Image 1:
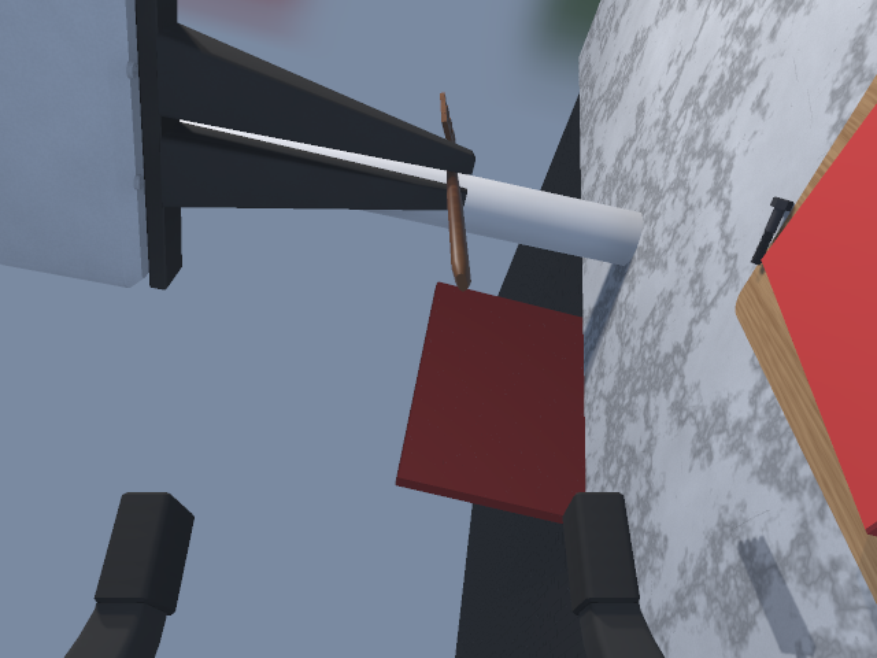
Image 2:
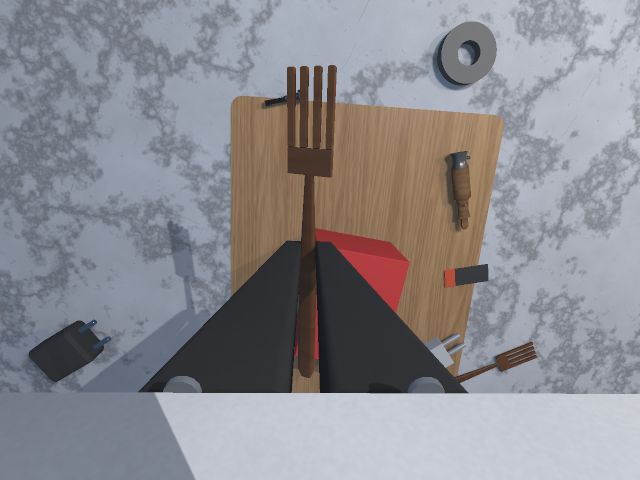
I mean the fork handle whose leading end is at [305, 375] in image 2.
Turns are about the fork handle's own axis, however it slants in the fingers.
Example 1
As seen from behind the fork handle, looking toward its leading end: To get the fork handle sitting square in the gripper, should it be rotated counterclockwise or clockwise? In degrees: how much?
26 deg counterclockwise
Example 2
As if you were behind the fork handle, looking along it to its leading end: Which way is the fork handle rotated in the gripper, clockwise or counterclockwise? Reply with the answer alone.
Clockwise
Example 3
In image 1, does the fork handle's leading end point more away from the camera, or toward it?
Toward
